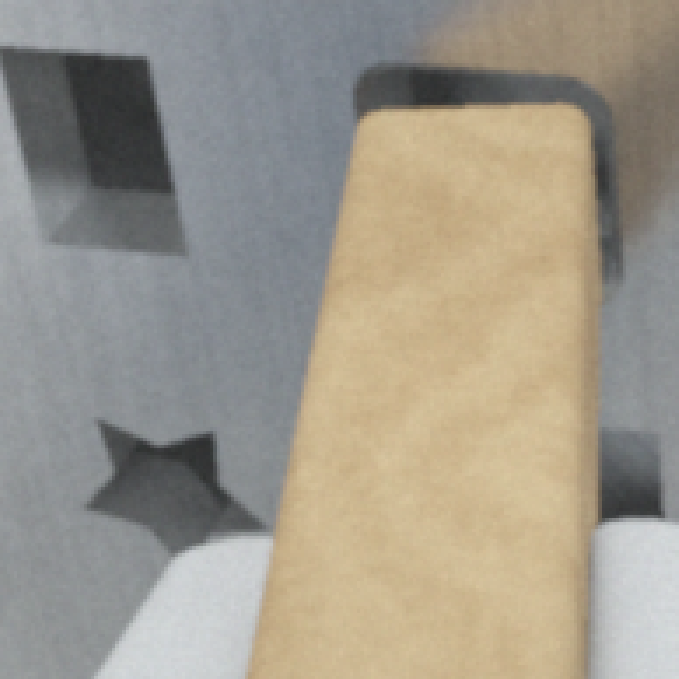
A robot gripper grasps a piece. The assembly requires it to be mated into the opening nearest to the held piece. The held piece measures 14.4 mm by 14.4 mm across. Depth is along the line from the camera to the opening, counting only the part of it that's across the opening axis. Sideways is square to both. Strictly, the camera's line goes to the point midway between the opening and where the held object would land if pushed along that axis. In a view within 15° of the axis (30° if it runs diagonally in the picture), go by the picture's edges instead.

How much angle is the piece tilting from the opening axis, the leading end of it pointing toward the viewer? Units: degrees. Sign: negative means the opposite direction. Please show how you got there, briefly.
Leading end at (482, 204)
30 mm back along its center line: (453, 487)
If it were straight, that would be at (313, 490)
The difference has a component of 59.6 px toward the viewer
At about 13.93 px/mm, that's 59.6 / 13.93 = 4.3 mm
Its tail end leans asin(4.3 / 30) = 8° that way, so its leading end points away from the viewer
Answer: -8
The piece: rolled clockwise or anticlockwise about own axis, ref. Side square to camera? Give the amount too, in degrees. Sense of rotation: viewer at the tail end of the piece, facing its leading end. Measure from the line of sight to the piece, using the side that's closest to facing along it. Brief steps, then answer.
Across its leading end, its midline runs from (379, 209) to (585, 200)
Square to the camera, that would run from (378, 192) to (585, 216)
So it's rolled about 10° anticlockwise
Answer: anticlockwise, 10°
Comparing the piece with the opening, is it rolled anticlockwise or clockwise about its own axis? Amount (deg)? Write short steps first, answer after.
Across its leading end, its midline runs from (379, 209) to (585, 200)
Matched to the opening, that would run from (379, 209) to (585, 200)
So it's rolled about 0°
Answer: 0°
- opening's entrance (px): (490, 188)
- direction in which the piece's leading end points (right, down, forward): [-0.05, -0.59, 0.81]
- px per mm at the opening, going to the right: 15.9
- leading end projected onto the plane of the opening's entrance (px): (491, 190)
